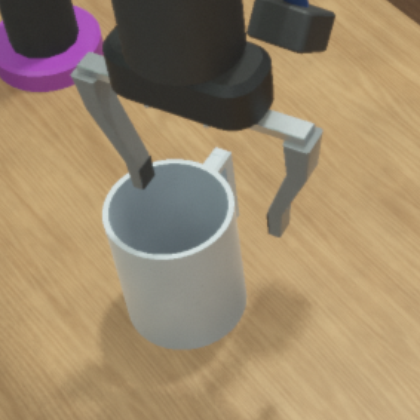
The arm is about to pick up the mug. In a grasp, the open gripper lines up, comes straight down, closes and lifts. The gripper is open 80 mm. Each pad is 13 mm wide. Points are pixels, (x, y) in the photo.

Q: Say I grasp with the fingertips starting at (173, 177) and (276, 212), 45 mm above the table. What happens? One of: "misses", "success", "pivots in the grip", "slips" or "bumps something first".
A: success
